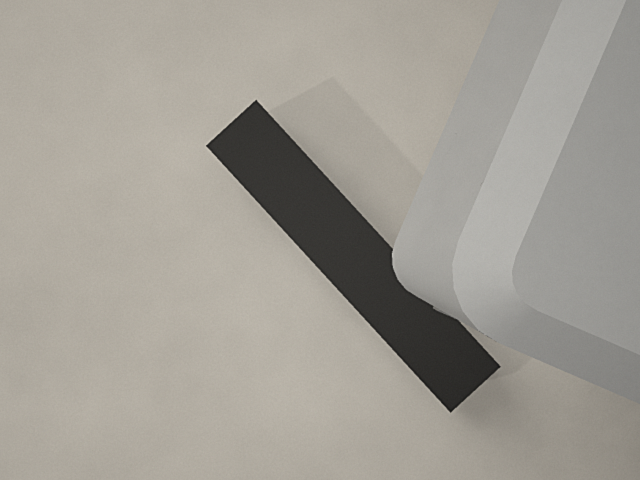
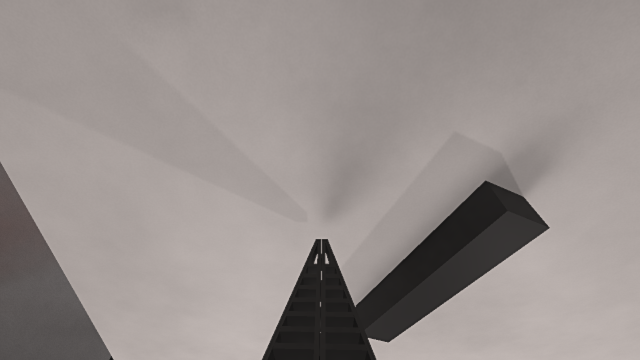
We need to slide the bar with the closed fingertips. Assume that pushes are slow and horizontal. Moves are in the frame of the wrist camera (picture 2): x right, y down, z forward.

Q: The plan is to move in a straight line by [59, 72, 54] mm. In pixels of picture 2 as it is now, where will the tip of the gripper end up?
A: [402, 324]

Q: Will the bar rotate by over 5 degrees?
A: Yes

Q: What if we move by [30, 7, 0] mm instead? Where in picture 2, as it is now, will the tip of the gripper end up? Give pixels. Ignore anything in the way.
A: [376, 256]
